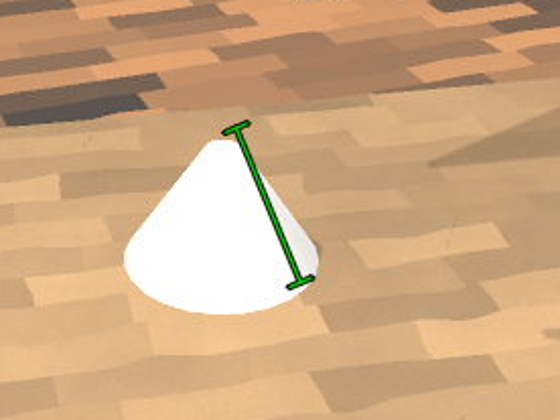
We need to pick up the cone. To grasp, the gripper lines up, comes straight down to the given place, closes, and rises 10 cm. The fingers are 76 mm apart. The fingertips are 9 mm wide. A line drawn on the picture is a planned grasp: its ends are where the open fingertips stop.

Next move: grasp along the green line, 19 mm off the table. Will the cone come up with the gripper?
No.
